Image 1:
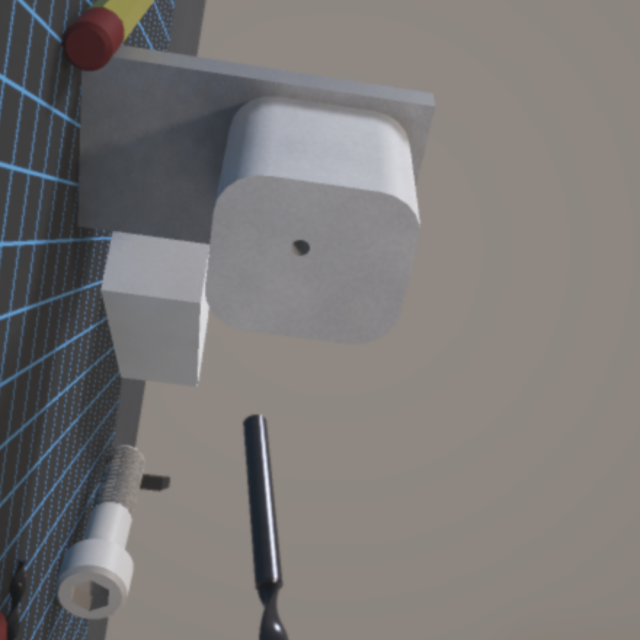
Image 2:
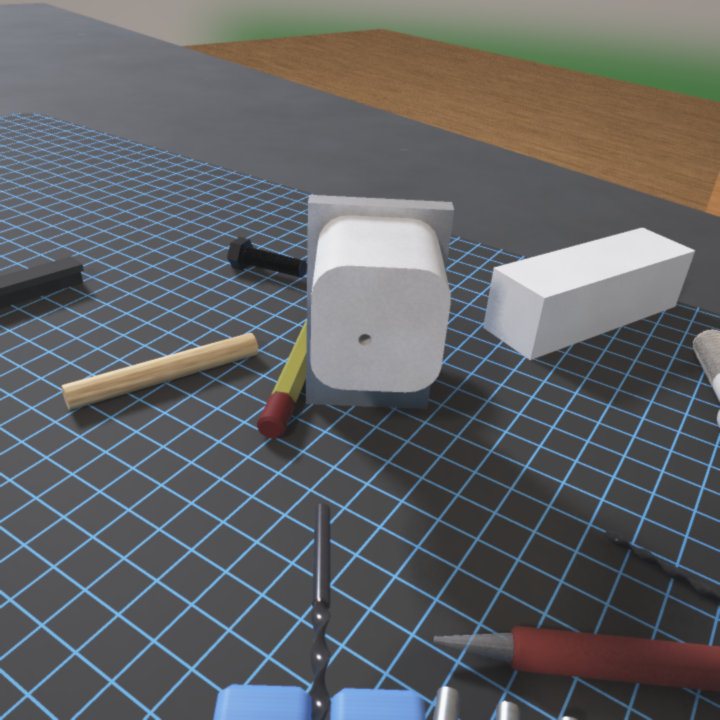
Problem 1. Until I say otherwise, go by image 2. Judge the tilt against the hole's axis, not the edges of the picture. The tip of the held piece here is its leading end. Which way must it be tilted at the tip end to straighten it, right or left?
right
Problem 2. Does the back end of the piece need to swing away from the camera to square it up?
Yes
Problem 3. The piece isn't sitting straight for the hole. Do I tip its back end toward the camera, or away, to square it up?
Away
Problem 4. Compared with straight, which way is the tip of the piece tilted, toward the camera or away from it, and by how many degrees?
Away from the camera, 8°
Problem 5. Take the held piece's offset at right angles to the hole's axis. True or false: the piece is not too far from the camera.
False
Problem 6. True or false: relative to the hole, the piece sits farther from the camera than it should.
True
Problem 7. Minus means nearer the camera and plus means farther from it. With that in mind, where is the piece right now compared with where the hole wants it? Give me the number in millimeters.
+5.4 mm
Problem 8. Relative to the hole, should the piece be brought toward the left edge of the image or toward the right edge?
It should be brought toward the right edge.
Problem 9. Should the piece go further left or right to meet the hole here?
right
